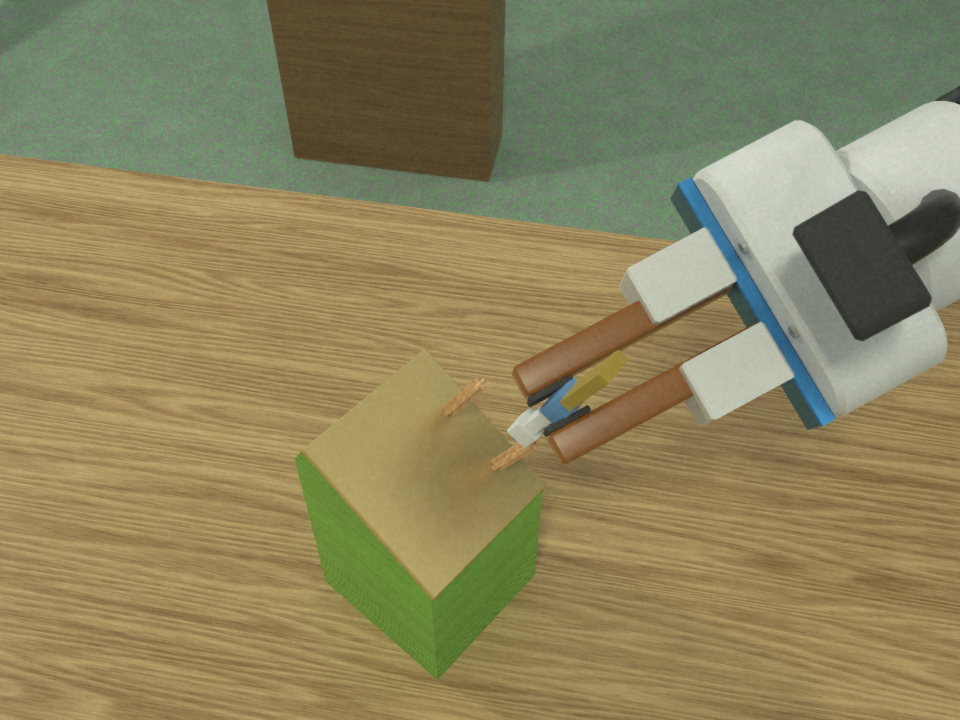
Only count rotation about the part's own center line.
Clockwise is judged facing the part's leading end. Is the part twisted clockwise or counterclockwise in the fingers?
clockwise
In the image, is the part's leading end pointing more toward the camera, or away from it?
away
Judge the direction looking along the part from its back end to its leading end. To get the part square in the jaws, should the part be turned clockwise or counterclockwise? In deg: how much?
21° clockwise
